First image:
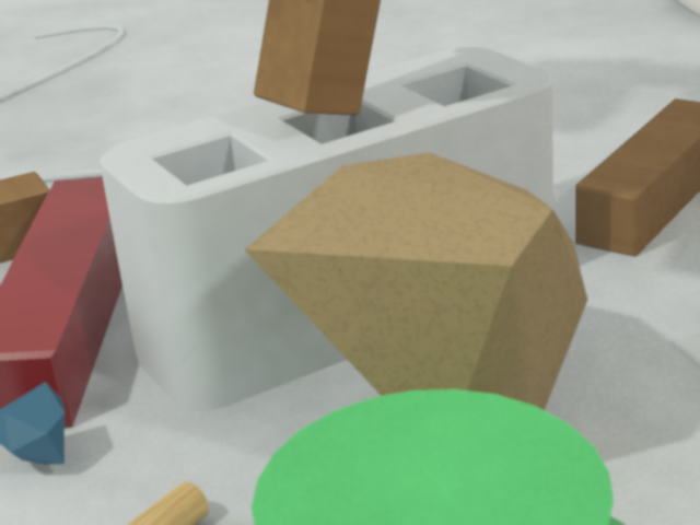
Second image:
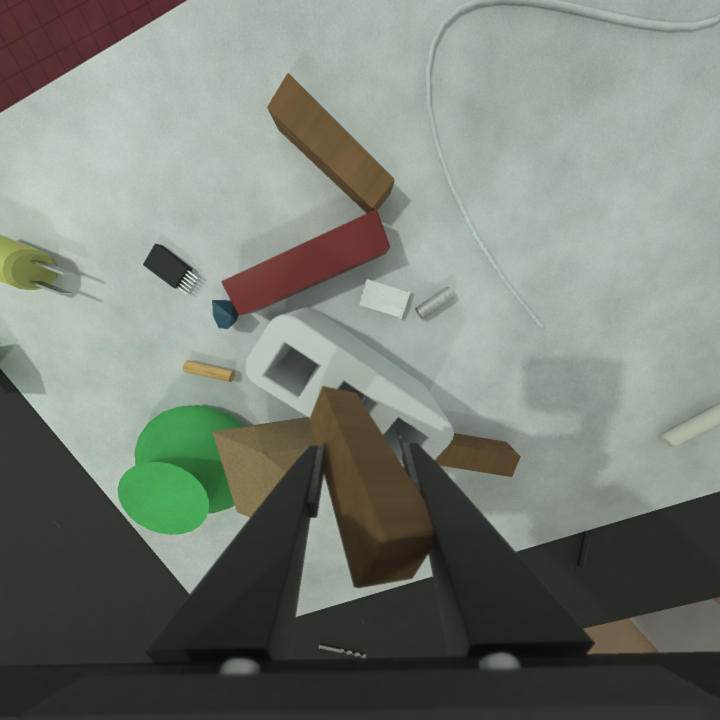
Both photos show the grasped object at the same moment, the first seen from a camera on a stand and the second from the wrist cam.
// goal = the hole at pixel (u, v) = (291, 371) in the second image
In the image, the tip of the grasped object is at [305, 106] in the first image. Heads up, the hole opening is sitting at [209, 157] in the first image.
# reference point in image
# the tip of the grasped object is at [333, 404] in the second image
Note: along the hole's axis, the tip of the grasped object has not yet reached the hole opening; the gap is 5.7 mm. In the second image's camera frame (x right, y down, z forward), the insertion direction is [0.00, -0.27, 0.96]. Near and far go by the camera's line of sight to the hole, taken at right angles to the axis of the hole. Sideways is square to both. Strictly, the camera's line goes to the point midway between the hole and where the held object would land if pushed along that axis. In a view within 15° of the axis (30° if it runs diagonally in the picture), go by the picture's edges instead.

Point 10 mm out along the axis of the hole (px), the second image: [286, 377]
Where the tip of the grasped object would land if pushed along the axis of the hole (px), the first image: [308, 129]
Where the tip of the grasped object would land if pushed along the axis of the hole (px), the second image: [334, 399]
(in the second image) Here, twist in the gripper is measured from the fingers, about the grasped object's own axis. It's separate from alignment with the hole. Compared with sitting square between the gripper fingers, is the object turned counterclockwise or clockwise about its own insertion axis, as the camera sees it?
Clockwise
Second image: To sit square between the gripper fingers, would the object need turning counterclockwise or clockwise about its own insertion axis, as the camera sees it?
Counterclockwise
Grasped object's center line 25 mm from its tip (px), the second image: [347, 438]
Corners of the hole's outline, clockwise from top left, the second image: [284, 342], [320, 366], [298, 397], [263, 375]
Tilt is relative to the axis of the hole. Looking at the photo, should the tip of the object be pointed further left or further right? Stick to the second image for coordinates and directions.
It should be pointed further right.
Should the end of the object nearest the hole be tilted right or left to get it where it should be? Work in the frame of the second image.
right
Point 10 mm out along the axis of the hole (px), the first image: [204, 117]
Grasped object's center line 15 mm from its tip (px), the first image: [317, 43]
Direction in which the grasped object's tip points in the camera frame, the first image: [-0.18, 0.95, 0.24]
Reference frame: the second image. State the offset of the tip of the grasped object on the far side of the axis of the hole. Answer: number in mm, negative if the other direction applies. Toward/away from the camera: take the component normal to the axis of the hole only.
+4.7
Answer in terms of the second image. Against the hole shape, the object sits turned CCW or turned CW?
CCW
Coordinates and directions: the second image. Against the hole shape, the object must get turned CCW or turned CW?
CW
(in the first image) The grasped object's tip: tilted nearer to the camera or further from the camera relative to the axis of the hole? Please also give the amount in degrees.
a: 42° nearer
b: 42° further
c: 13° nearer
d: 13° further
c
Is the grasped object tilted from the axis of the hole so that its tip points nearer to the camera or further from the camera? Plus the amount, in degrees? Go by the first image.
Nearer, 13°
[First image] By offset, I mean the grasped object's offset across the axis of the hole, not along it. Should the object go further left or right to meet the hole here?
left
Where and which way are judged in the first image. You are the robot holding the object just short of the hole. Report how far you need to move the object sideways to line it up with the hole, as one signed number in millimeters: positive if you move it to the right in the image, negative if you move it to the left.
-23.7 mm
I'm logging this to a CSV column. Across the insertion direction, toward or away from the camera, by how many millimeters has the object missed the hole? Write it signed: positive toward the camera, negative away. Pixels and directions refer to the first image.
-10.0
